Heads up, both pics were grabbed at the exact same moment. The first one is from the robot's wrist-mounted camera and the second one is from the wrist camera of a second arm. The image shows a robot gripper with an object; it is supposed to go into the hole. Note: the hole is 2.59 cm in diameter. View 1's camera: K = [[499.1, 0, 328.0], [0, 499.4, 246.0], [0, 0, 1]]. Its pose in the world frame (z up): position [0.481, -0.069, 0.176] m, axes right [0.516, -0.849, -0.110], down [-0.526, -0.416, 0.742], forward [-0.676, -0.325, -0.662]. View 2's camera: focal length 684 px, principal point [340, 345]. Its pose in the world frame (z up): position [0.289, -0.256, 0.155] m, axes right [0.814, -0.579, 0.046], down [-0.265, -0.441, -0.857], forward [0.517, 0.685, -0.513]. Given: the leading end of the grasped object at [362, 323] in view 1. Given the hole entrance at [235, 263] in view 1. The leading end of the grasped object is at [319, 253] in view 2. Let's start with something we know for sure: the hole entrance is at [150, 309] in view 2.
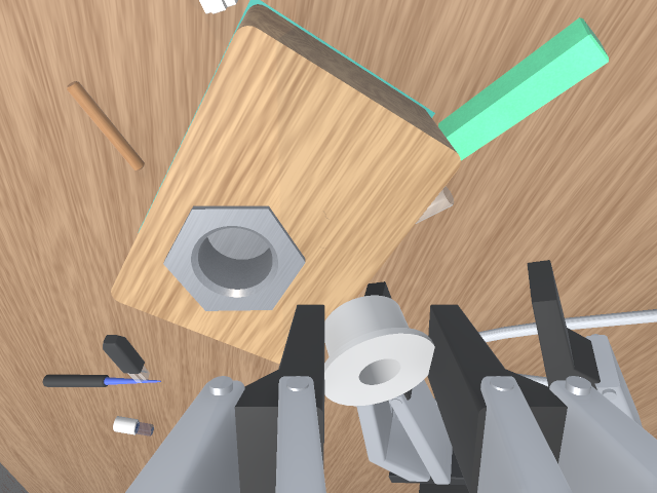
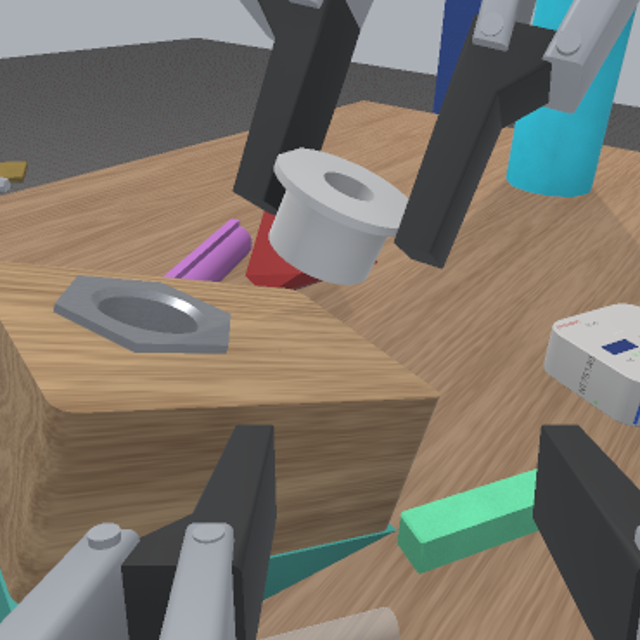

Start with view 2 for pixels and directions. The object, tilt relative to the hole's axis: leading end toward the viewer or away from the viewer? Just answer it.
away
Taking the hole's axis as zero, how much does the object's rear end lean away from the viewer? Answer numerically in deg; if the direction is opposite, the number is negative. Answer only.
-14
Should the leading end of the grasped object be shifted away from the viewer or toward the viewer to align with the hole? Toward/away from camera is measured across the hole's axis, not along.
away
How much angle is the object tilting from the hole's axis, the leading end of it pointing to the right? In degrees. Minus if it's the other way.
-5
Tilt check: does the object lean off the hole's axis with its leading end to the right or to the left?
left
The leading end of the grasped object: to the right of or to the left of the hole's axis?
right
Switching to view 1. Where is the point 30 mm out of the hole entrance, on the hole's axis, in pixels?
[225, 320]
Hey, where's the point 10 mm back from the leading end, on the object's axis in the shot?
[372, 350]
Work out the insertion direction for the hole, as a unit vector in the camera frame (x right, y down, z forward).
[-0.06, -0.53, 0.84]
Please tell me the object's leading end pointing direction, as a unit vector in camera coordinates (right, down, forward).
[-0.23, -0.66, 0.71]
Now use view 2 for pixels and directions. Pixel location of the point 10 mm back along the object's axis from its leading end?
[336, 215]
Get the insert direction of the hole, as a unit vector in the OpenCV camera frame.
[-0.30, 0.90, 0.32]
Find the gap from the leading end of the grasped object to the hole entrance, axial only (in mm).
31.2
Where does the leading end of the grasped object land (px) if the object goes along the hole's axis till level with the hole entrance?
[281, 373]
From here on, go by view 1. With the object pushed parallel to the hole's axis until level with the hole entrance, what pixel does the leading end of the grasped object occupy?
[351, 264]
